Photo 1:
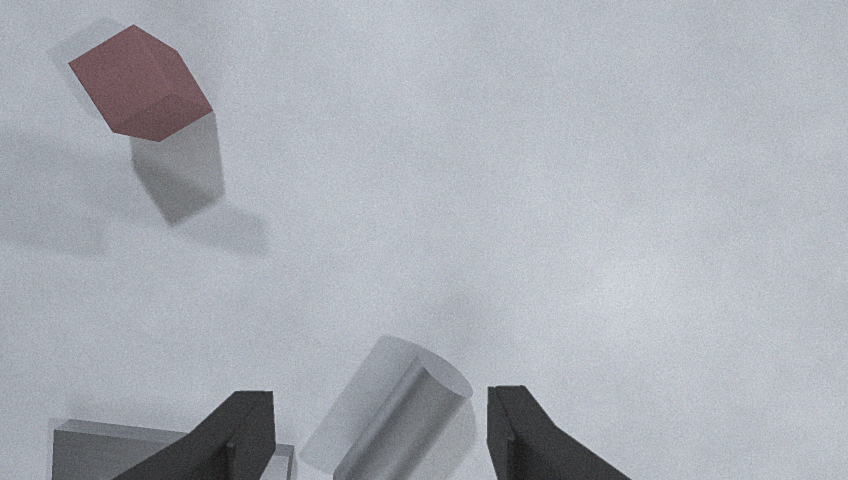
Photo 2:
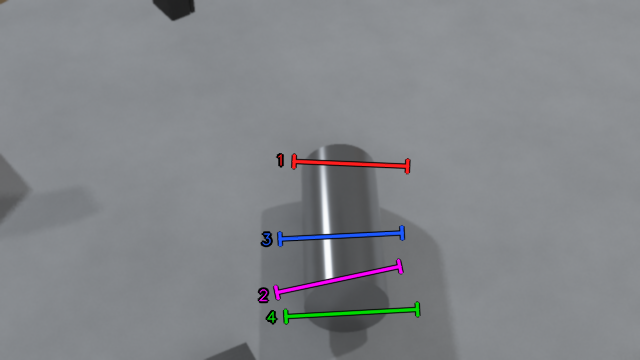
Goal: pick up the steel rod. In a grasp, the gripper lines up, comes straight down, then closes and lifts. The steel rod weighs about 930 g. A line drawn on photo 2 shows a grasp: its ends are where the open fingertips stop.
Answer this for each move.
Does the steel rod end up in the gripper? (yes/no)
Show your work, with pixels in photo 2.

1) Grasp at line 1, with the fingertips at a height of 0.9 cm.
Open fingertips: [294, 161] and [407, 166]
Way in: clear.
Between the pads: nothing. They close 0.7 cm to the side of it.
Answer: no
